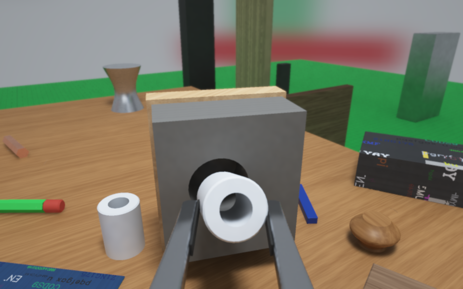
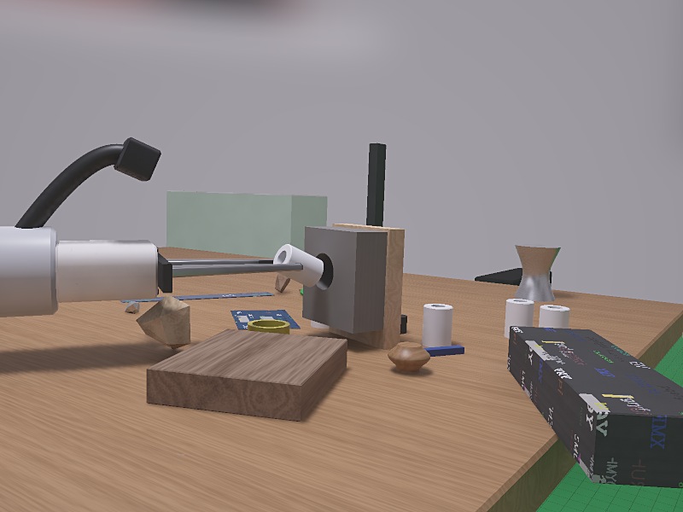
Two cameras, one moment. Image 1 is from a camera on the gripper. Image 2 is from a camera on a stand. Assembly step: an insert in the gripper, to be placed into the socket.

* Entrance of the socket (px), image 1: (219,186)
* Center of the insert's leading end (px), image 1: (222,197)
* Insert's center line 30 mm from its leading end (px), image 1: (235,208)
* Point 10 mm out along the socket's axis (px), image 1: (223,197)
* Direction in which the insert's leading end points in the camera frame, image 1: [-0.17, 0.04, 0.98]
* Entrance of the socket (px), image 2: (322,271)
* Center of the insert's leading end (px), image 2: (314,273)
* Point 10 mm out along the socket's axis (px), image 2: (312,271)
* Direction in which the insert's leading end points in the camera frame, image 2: [0.75, 0.38, 0.54]
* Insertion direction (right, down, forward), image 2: [0.81, -0.03, 0.59]
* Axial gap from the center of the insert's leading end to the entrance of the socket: 8.2 mm
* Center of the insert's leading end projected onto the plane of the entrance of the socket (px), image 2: (322,272)
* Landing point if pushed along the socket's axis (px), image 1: (219,188)
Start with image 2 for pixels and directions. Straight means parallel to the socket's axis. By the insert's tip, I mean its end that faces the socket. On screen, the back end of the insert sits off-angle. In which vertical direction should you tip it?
Down
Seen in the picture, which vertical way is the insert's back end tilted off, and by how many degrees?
Up, 24°
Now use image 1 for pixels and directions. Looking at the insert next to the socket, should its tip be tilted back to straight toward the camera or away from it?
Its tip should be tilted back toward the camera.
